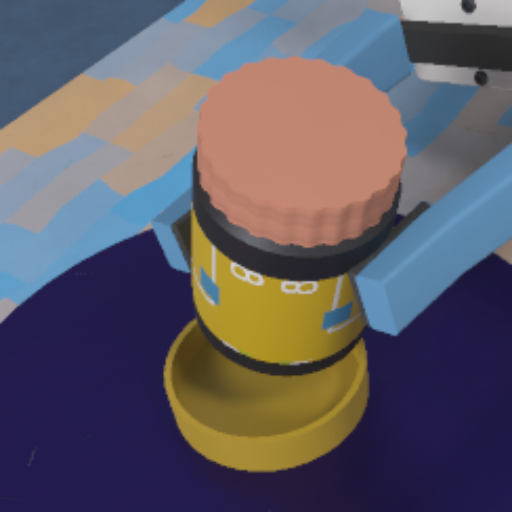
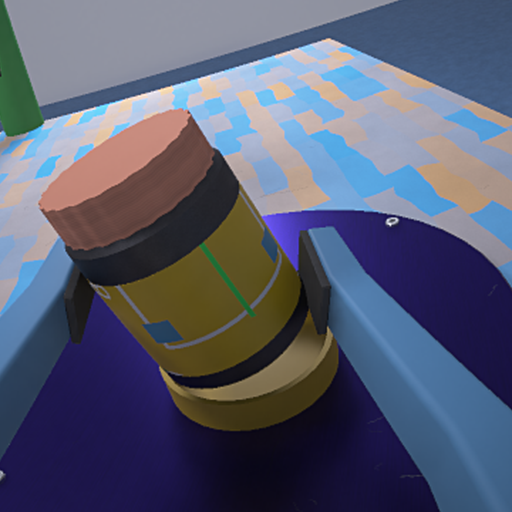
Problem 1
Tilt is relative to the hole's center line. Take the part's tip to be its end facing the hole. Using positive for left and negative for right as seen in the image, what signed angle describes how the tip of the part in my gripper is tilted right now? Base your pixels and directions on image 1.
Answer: 9.8°
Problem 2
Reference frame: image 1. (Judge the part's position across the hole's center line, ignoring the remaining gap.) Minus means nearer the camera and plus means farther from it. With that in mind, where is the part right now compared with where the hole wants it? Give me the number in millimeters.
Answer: +6.9 mm
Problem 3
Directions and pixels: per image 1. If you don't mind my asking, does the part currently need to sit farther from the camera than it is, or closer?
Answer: closer
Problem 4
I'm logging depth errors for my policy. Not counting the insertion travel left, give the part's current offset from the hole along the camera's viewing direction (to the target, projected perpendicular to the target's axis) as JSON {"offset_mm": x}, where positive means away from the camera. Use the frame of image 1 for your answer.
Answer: {"offset_mm": 6.9}
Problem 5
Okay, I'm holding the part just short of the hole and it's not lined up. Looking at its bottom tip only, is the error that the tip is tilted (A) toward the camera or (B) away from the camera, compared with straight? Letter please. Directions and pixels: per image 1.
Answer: B
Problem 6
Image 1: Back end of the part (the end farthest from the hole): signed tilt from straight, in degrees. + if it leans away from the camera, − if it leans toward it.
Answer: -11.2°
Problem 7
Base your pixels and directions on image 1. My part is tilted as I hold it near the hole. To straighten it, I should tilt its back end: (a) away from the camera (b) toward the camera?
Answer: a
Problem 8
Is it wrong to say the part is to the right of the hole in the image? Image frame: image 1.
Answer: No
